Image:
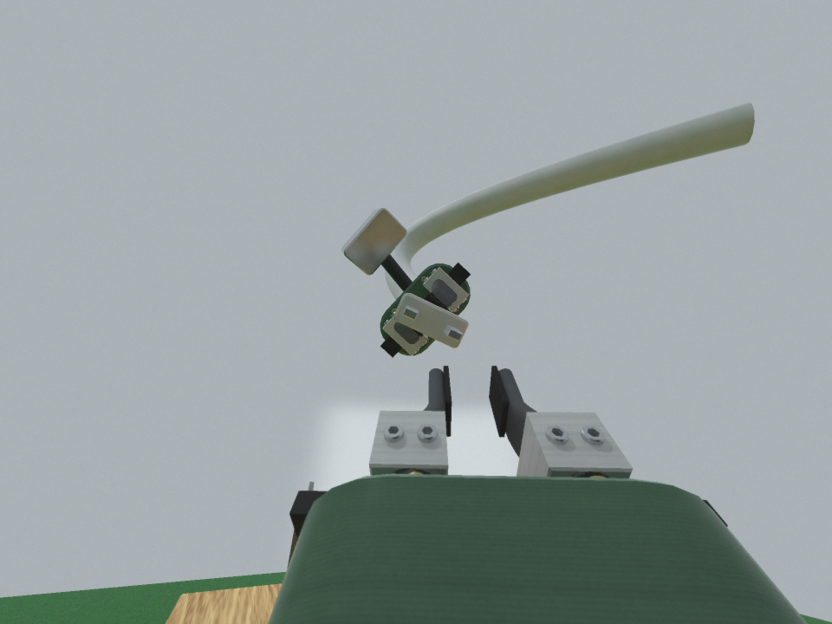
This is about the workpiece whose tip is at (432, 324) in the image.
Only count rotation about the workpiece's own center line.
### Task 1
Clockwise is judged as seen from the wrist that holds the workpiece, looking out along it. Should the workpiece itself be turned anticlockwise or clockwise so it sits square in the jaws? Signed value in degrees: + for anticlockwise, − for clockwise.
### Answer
18

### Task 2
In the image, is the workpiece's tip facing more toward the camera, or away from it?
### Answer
Toward

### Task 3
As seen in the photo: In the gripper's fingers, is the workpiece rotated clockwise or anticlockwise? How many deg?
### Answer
Anticlockwise, 18°

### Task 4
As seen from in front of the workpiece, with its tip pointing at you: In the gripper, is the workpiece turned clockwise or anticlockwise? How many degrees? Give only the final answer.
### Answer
Anticlockwise, 18°
